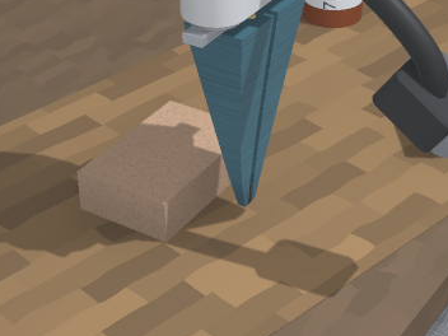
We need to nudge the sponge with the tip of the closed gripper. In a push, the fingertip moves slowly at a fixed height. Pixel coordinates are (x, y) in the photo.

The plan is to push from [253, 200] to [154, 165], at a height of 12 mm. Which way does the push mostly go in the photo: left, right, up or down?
left

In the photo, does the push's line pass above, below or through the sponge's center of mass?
Through it

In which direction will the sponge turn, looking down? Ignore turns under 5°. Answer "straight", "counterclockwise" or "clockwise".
straight
